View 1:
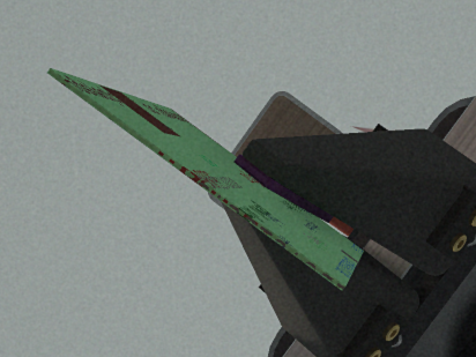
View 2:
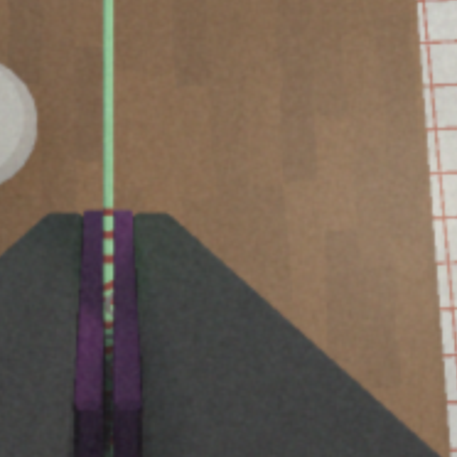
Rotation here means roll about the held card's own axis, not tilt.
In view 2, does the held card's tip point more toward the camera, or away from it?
away
